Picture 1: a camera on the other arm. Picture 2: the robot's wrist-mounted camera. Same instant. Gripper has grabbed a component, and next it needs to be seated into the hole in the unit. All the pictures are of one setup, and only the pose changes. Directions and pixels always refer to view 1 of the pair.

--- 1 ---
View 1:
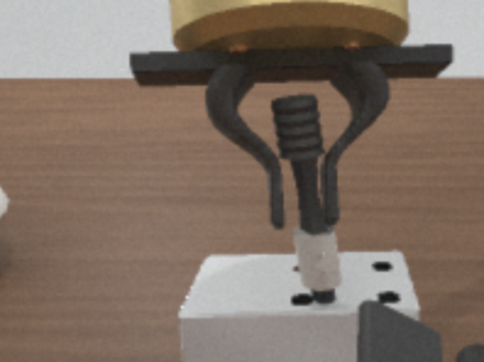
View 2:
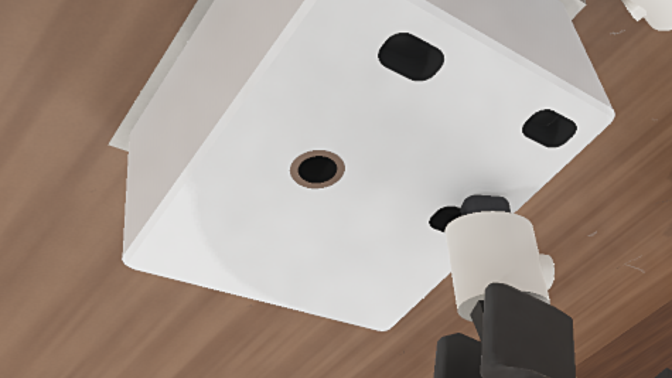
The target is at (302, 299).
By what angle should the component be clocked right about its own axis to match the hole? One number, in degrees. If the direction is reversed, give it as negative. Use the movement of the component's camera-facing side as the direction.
-23
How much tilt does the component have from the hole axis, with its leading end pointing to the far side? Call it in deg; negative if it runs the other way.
0
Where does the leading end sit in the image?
(324, 299)
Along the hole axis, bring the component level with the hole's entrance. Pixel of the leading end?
(324, 300)

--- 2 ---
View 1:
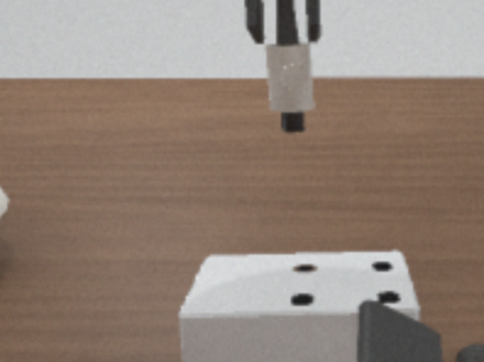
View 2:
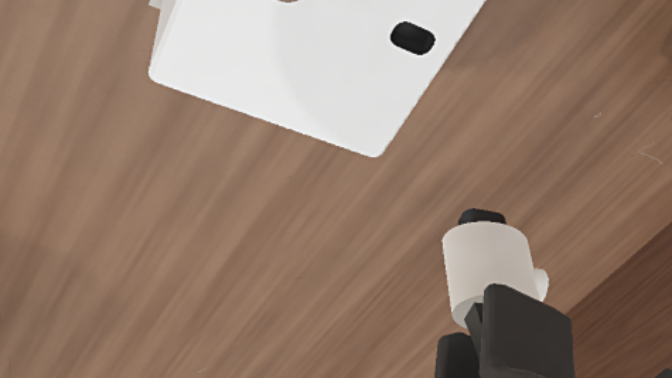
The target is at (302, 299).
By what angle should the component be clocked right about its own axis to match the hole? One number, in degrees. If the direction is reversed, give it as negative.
-11
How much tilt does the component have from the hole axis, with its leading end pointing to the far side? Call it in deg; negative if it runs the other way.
0
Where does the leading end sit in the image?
(293, 130)
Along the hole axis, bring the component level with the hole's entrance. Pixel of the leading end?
(301, 311)

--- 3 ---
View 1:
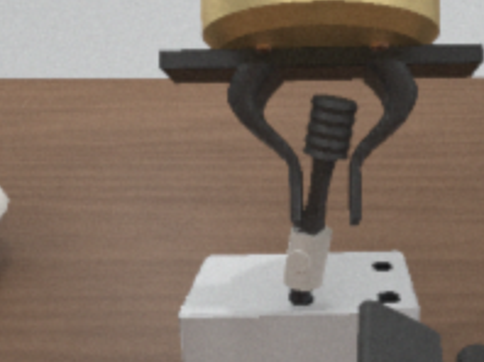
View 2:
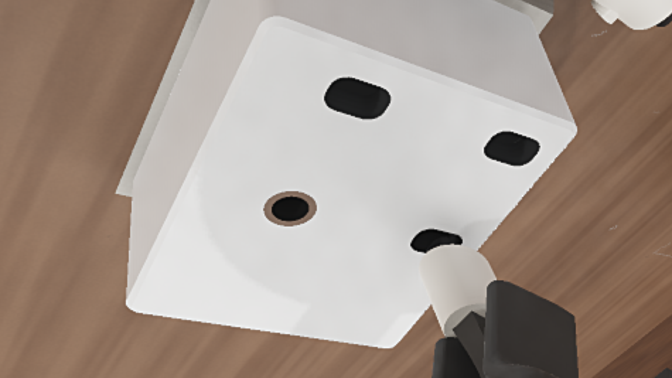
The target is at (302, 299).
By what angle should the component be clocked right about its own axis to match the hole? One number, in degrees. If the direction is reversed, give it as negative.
16
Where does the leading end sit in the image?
(299, 299)
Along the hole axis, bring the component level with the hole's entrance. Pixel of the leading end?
(299, 302)
